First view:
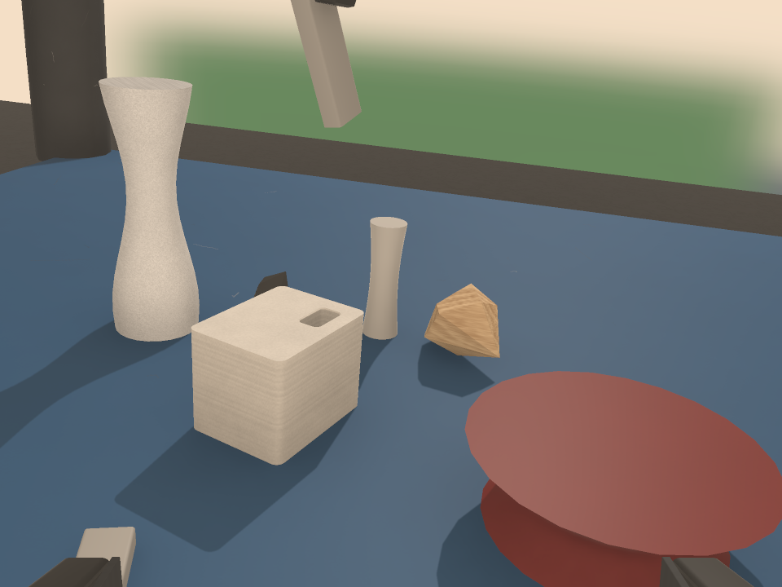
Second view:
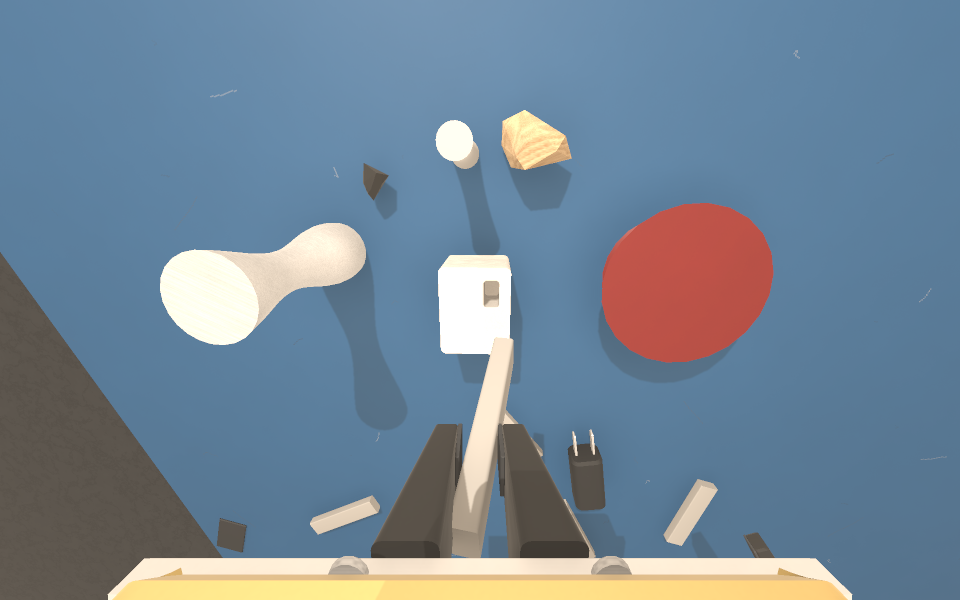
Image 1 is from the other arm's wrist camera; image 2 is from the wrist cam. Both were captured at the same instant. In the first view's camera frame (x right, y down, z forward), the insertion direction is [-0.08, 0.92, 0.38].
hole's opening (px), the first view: (319, 317)
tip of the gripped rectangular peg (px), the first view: (343, 119)
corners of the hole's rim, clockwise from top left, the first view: (297, 320), (322, 307), (341, 313), (317, 327)
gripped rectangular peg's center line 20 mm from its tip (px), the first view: (327, 58)
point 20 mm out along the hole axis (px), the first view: (322, 266)
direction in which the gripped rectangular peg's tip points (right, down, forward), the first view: [0.20, 0.82, 0.53]
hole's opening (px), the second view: (491, 294)
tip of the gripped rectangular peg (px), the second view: (503, 352)
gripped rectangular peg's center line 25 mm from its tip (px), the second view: (492, 408)
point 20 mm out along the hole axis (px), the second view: (490, 305)
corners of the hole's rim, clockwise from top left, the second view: (483, 281), (499, 281), (498, 308), (483, 307)
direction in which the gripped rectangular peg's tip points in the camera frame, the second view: [0.20, -0.56, 0.81]
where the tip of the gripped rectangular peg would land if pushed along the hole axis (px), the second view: (501, 295)
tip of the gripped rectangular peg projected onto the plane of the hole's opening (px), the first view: (332, 321)
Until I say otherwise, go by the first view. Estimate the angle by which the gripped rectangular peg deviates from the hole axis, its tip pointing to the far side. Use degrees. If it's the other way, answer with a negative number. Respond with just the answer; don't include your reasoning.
9.4
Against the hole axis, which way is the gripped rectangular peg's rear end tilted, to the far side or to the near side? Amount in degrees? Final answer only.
9.4 degrees to the near side
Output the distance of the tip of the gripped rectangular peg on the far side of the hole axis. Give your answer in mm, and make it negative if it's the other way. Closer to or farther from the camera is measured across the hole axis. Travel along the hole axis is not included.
-3.3
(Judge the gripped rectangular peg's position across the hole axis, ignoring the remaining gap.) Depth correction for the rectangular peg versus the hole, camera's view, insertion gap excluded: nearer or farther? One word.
farther
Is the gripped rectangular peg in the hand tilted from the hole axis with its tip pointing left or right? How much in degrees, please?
16.8 degrees right
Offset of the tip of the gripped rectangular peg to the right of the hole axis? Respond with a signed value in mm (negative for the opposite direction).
4.6
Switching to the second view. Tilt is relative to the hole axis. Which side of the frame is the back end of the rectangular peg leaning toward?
Left
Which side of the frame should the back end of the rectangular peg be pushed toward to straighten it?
Right
